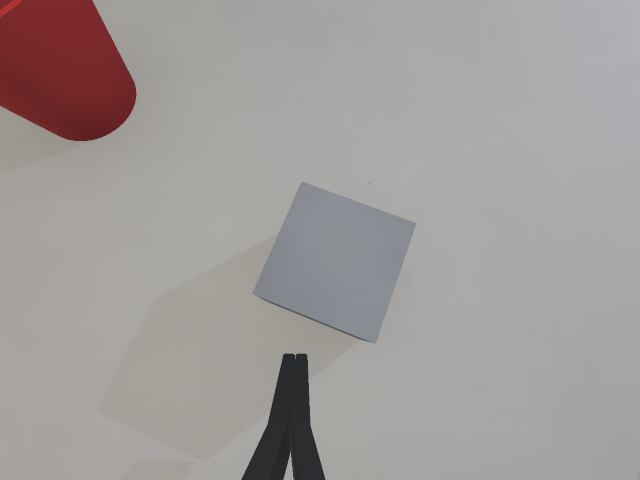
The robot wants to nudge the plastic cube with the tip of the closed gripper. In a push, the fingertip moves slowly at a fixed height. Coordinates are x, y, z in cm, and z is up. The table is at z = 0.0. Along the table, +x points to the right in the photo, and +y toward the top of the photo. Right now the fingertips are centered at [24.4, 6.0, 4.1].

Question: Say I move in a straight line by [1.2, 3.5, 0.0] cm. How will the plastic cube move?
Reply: It slides along with almost no turn.
